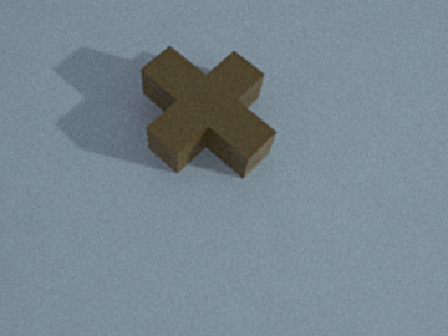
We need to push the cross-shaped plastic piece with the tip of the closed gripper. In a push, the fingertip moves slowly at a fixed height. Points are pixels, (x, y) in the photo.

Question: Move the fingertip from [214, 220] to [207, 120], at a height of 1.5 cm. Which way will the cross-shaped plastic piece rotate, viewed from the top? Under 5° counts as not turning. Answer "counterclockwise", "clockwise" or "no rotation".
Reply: no rotation

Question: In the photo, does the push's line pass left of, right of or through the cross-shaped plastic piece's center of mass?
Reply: Through it

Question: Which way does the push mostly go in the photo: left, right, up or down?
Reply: up
